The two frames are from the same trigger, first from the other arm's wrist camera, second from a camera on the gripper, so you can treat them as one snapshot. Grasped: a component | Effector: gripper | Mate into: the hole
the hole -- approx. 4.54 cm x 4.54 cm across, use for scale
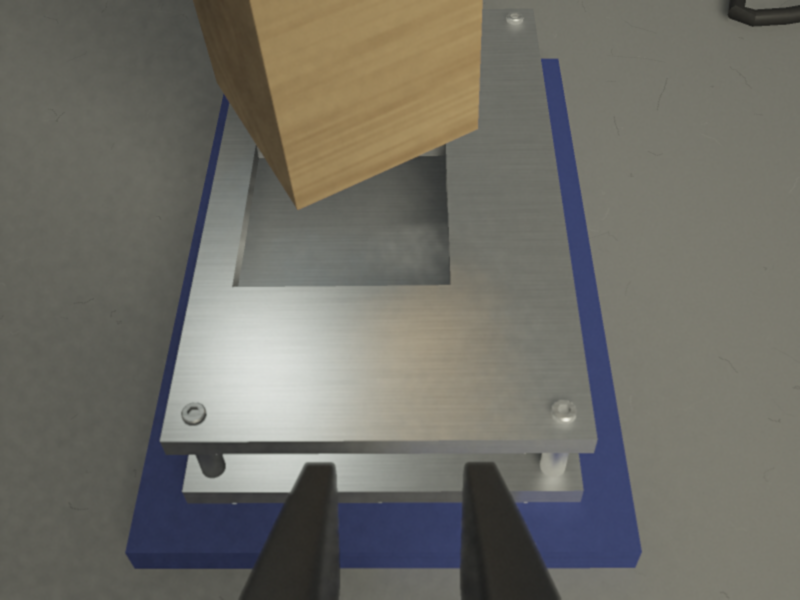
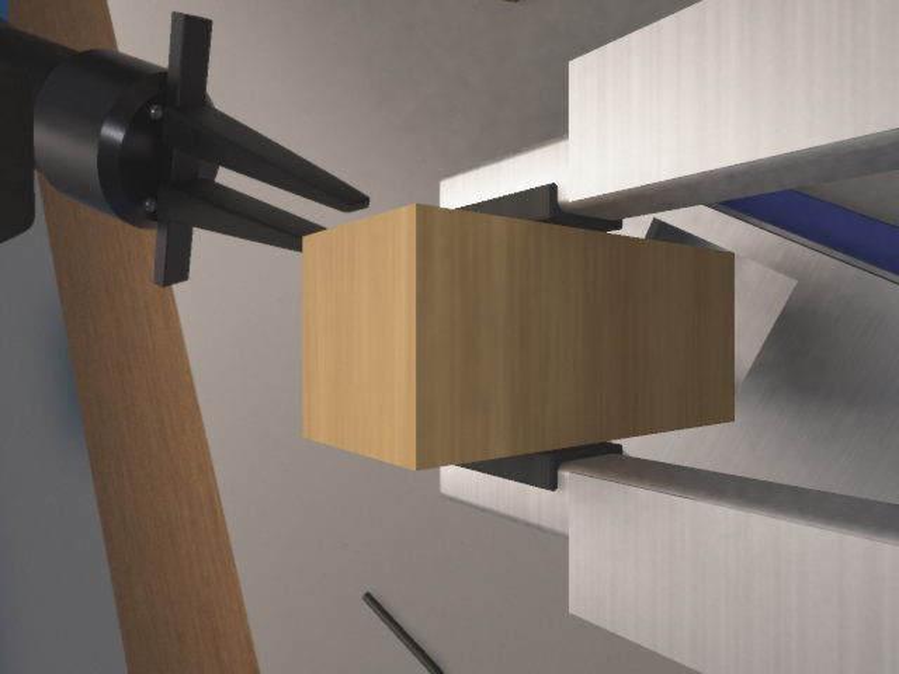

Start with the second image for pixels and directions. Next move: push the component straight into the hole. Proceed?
No. Swing the component's tail end 4.9° toward the bottom of the picture and 5.0° nearer to the camera, pivoting on its tip. Turn it 29.2° clockwise, as seen from its tail end. Move the component 4.3 mm toward the top of the picture and 4.6 mm further from the camera. Then guide it straight in.
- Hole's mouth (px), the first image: (346, 208)
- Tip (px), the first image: (343, 105)
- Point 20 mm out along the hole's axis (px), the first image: (339, 139)
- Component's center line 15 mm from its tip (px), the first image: (335, 49)
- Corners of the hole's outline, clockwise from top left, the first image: (256, 143), (445, 140), (450, 285), (231, 287)
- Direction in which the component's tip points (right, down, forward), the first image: [0.05, 0.54, 0.84]
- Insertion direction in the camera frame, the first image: [0.03, 0.64, 0.77]
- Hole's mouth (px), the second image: (685, 318)
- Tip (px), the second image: (660, 336)
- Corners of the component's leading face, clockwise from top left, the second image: (599, 267), (734, 252), (734, 421), (599, 406)
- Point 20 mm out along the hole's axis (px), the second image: (650, 322)
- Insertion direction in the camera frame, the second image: [0.73, -0.08, 0.68]
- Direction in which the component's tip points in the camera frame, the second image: [0.80, 0.00, 0.61]
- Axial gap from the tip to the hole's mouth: 23.8 mm
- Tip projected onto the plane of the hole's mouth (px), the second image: (702, 330)
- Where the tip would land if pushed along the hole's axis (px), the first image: (351, 189)

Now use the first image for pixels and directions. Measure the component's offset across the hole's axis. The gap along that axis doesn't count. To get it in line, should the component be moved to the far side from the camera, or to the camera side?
To the camera side, 6.1 mm.

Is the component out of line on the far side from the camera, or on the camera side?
On the far side from the camera, 6.1 mm.
